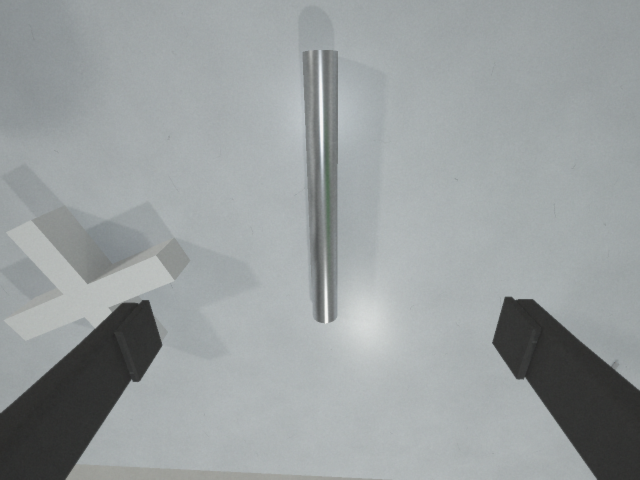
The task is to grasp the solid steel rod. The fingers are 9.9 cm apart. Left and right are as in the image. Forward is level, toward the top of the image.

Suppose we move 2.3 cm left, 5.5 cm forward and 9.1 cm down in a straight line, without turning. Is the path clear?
Yes.
